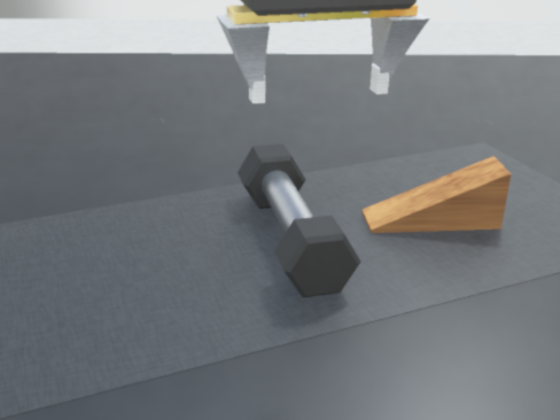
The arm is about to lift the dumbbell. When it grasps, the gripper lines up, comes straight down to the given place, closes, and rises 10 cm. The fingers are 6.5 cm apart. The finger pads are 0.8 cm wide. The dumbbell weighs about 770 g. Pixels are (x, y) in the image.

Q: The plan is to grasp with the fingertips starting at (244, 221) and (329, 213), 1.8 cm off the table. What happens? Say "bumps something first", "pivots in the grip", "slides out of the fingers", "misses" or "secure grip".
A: secure grip
